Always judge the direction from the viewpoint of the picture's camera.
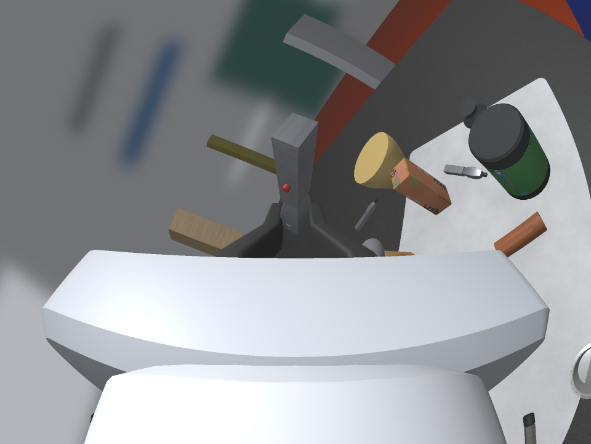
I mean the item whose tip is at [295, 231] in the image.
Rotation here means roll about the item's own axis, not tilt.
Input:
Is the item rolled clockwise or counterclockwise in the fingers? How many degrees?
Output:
clockwise, 30 degrees
